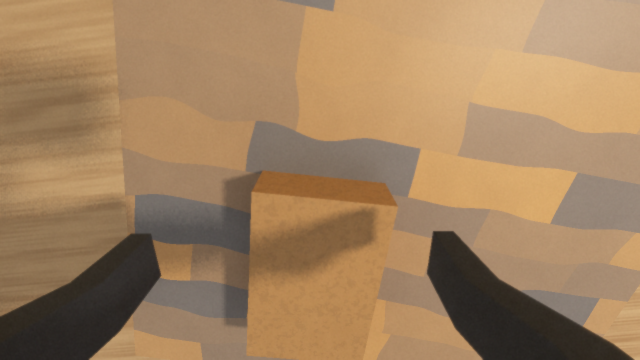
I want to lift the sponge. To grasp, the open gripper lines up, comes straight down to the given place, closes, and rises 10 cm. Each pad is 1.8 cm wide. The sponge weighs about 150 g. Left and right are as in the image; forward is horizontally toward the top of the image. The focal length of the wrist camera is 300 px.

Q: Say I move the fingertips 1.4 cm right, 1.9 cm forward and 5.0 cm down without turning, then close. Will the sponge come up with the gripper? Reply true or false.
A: false
